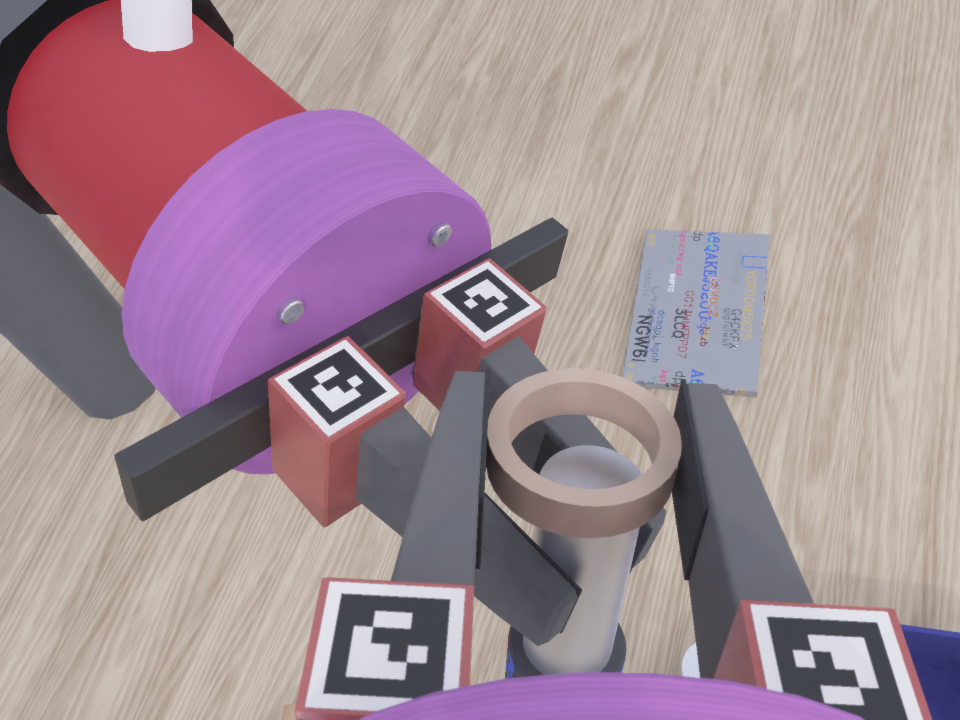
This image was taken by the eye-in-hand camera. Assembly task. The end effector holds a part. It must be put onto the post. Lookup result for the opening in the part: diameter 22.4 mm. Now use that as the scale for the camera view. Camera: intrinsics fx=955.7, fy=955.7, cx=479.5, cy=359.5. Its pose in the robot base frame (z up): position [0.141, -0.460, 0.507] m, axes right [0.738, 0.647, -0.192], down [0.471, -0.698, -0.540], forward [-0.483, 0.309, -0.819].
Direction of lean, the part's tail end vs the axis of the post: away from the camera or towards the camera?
away

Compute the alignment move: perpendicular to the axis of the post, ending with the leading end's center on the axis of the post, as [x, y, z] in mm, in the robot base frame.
[1.4, 2.4, -0.8]

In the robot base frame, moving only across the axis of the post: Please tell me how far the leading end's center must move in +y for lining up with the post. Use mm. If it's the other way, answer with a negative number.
2.4

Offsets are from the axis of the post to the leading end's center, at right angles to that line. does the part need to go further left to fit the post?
no

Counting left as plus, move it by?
-2.5 mm

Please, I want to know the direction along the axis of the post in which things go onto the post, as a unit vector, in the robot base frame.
[0.00, -0.32, -0.95]

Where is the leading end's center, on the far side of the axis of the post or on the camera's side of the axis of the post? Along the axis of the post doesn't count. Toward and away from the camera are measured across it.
camera's side

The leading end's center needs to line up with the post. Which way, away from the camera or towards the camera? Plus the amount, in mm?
away, 1.4 mm

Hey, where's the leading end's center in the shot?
(579, 465)

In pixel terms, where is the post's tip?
(592, 485)

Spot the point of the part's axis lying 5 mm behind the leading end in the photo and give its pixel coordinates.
(582, 442)

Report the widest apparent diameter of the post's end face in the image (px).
109 px

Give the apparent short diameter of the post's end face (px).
82 px

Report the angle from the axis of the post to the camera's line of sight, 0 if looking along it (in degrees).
41 degrees

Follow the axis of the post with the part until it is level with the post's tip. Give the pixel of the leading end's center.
(575, 489)

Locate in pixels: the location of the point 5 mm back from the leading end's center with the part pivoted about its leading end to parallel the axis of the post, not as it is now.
(582, 443)
